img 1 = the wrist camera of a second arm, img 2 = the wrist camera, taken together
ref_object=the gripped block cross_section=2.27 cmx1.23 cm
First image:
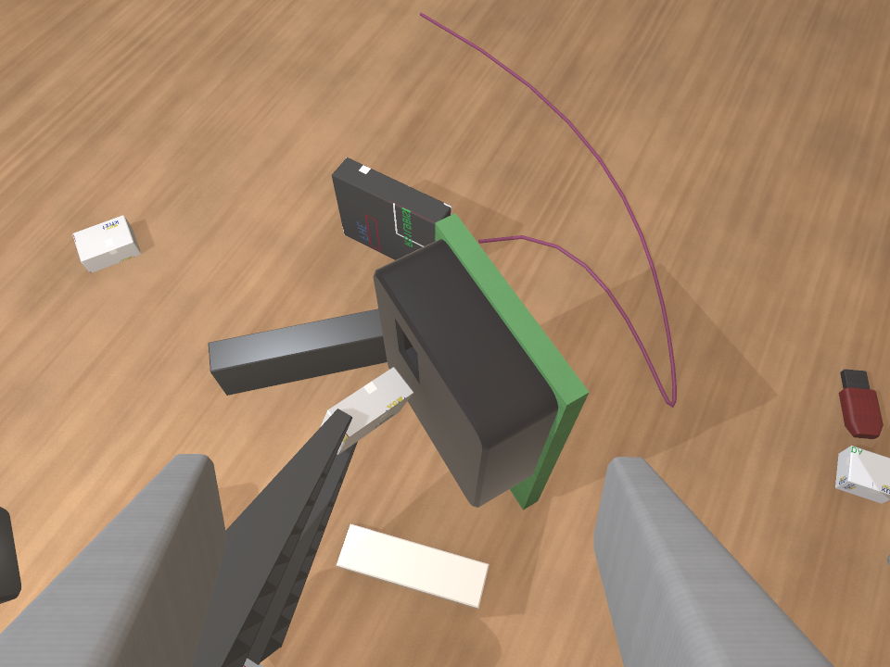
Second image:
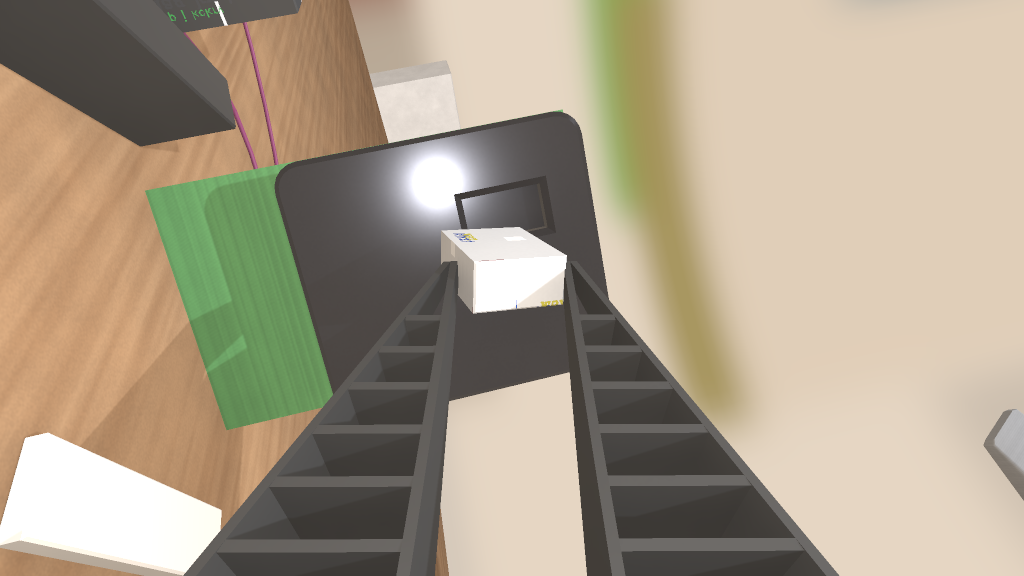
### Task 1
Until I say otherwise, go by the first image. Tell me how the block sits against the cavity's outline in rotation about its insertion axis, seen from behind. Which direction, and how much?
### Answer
Clockwise, 12 degrees

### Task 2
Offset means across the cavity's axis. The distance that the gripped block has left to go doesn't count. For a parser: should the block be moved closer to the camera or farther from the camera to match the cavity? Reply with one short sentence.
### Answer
It should be moved closer to the camera.

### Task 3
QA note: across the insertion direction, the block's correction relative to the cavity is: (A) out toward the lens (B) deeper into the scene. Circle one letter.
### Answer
A

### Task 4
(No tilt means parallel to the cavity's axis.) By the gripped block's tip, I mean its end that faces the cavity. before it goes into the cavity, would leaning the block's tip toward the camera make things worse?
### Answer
no

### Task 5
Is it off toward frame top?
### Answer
No

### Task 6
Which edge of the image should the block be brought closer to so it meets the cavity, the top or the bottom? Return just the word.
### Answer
top

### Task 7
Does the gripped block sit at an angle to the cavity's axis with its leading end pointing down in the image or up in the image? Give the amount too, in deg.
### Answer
up, 5°

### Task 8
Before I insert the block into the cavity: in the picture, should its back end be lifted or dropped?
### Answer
Lifted
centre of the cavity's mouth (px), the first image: (407,352)
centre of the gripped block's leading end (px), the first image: (397,389)
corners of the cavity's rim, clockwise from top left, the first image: (397,324), (415,351), (417,378), (400,352)
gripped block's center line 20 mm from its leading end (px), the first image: (356,417)
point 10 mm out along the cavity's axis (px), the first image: (384,364)
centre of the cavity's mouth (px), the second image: (505,214)
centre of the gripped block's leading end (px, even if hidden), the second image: (480,249)
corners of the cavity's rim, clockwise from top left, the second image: (461,199), (540,183), (548,227), (471,244)
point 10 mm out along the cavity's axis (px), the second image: (510,216)
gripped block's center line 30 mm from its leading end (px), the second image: (519,283)
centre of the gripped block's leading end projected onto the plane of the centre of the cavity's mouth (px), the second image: (477,246)
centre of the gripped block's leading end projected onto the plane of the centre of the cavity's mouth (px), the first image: (418,378)
